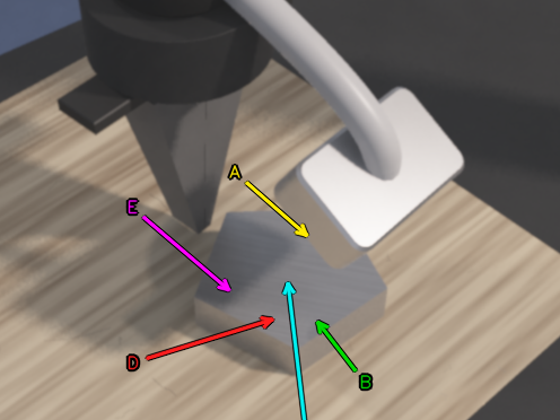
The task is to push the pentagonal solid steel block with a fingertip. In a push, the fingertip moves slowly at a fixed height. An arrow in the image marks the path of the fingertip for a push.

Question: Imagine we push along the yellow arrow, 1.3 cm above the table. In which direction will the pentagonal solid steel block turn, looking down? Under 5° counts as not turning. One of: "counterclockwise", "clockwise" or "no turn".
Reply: clockwise
